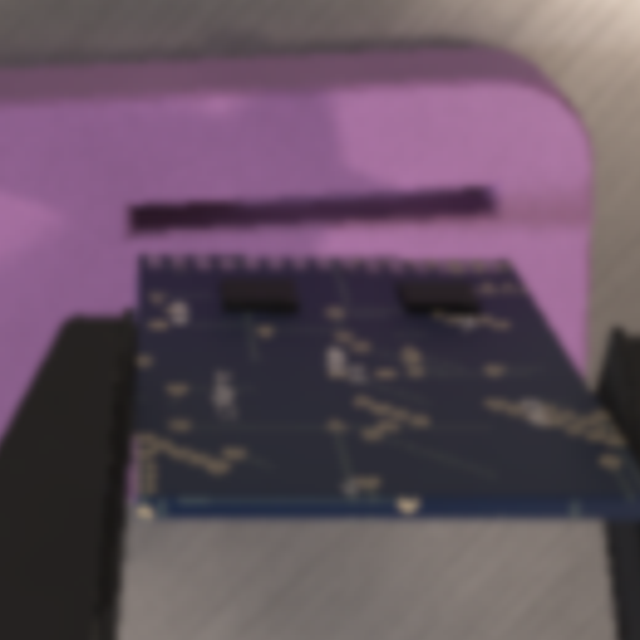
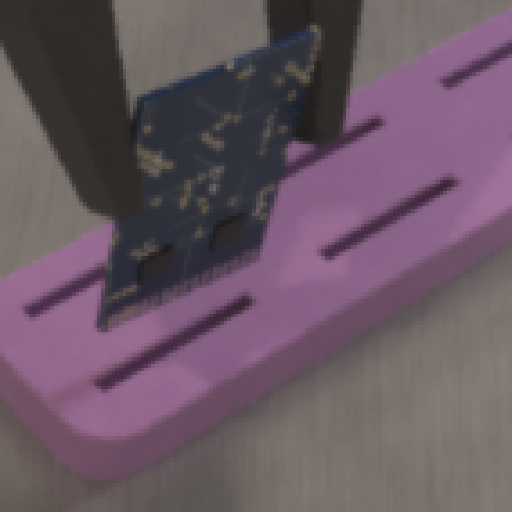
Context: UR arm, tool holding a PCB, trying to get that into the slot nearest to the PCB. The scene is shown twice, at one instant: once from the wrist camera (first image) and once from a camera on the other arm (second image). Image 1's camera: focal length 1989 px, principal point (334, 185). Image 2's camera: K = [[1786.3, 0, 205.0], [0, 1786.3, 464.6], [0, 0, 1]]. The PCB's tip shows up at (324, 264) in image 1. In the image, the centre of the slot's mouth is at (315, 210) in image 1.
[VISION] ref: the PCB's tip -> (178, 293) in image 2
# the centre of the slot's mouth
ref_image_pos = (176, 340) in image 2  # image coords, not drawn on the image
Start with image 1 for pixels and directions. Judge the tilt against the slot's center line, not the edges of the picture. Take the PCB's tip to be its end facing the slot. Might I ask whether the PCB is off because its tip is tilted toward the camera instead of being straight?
No

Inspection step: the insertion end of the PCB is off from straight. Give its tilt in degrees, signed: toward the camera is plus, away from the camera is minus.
-5°

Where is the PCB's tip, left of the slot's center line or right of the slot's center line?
left

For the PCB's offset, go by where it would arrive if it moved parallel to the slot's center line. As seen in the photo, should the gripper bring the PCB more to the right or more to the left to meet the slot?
It should bring it more to the right.

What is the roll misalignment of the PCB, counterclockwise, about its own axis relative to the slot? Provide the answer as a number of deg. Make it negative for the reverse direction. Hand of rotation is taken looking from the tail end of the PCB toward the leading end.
-4

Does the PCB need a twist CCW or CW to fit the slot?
It needs a 4° twist CCW.
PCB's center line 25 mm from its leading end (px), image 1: (355, 366)
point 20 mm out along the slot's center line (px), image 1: (345, 297)
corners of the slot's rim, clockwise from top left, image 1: (130, 206), (495, 187), (495, 214), (132, 234)
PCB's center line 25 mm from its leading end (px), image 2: (203, 187)
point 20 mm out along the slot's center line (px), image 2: (184, 256)
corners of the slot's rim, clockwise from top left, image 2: (93, 380), (244, 292), (255, 302), (104, 390)
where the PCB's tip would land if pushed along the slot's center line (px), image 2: (174, 335)
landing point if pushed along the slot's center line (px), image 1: (310, 222)

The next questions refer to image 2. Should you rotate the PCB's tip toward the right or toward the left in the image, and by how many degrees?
Toward the right, 5°

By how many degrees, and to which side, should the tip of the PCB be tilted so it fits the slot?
5° to the right

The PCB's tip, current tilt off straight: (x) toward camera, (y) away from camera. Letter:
y

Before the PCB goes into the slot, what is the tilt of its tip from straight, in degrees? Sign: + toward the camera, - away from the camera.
-2°
